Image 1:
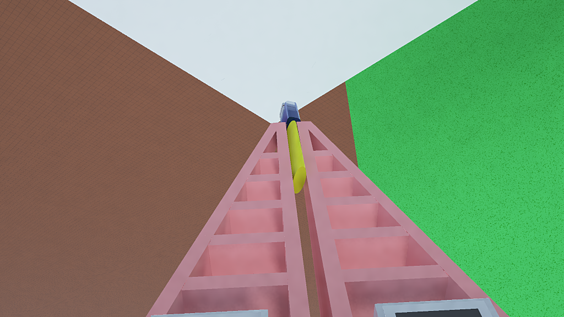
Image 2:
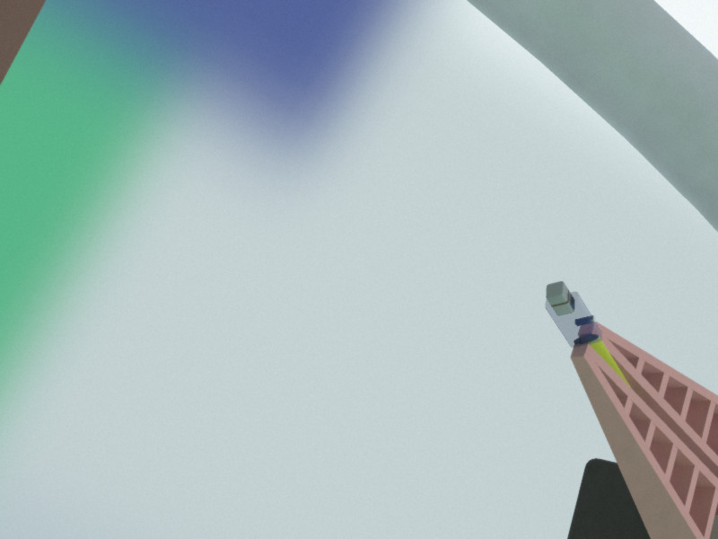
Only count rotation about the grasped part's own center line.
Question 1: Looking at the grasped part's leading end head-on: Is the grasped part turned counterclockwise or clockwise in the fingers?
Counterclockwise

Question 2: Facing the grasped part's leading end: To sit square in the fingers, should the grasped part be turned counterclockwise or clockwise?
Clockwise

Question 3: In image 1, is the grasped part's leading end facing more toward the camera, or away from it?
Away
